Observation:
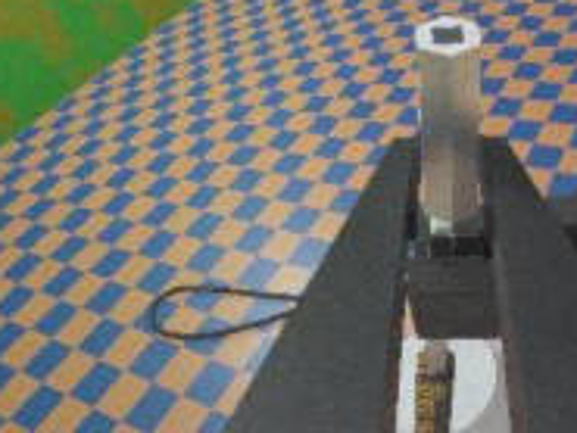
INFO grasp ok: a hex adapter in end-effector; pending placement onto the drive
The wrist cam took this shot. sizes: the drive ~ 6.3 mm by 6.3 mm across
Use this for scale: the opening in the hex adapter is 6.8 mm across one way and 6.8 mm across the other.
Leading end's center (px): [450, 203]
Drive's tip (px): [443, 222]
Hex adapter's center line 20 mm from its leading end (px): [449, 142]
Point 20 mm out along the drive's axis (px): [446, 162]
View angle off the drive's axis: 44°
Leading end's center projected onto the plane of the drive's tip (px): [448, 226]
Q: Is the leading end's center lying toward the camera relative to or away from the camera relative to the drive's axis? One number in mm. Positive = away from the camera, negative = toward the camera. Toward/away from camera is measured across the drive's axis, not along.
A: -1.3
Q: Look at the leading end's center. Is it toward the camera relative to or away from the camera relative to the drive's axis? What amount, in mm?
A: Toward, 1.3 mm
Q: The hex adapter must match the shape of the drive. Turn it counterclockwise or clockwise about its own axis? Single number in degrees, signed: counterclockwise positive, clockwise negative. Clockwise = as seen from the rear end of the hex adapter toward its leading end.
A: -6
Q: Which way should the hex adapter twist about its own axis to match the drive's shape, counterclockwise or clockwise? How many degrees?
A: Clockwise, 6°
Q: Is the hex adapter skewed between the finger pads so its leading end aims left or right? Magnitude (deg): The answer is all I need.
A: 0°
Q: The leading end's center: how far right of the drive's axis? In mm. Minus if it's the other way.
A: 1.4
